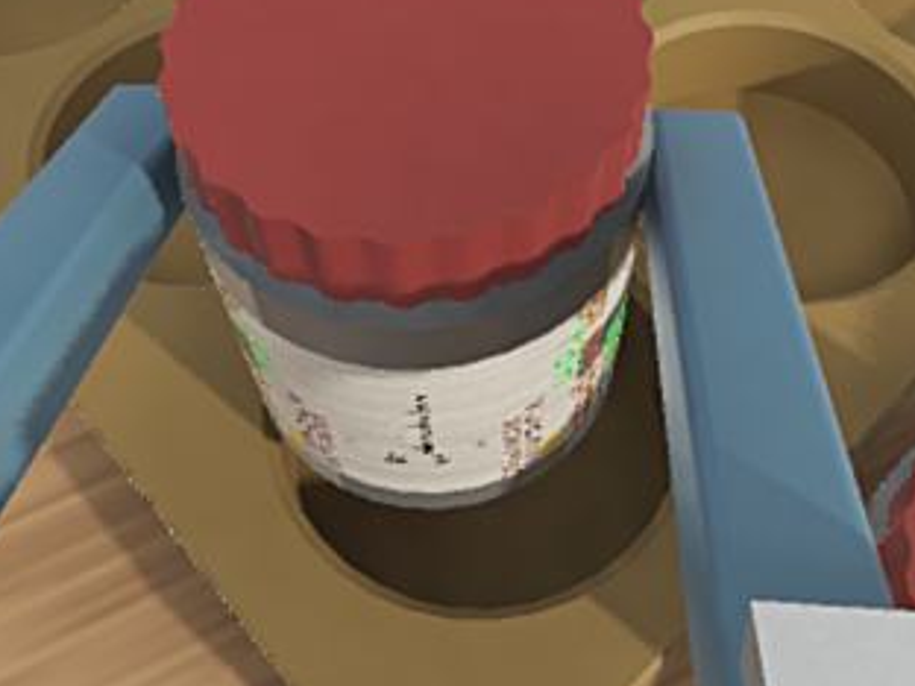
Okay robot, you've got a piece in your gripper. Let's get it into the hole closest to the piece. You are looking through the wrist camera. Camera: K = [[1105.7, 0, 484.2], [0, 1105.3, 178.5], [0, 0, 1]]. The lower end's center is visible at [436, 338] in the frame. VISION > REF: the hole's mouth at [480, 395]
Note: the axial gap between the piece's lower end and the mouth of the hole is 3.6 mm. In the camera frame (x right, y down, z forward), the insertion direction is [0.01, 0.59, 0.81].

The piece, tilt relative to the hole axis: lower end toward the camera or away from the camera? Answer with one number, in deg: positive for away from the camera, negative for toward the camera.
0
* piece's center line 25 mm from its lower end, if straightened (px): [428, 253]
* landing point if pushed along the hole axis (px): [437, 349]
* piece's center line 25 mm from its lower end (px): [428, 253]
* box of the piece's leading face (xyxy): [271, 204, 600, 498]

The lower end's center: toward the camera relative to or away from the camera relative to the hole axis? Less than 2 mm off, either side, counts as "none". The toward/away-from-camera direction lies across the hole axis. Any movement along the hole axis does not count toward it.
away

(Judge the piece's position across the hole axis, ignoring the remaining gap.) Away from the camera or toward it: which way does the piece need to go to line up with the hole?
toward
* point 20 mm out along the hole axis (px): [477, 333]
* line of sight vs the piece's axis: 28°

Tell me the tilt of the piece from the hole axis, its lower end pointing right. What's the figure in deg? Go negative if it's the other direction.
0
